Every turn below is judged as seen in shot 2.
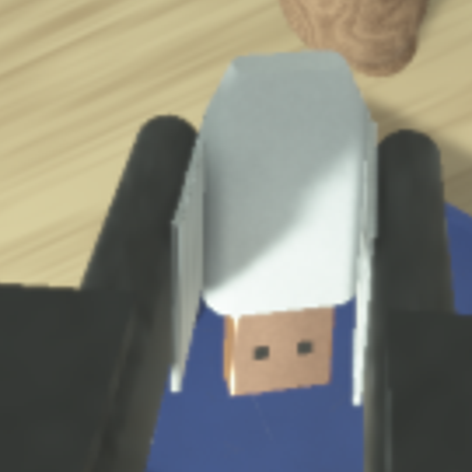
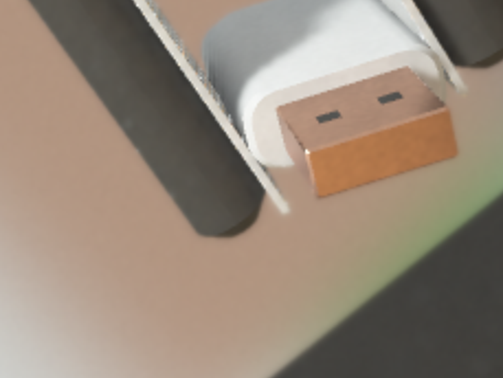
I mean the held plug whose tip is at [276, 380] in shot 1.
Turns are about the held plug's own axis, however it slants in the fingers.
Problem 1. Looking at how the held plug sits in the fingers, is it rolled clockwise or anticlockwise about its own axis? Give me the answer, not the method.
Clockwise
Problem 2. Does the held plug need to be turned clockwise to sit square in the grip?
No
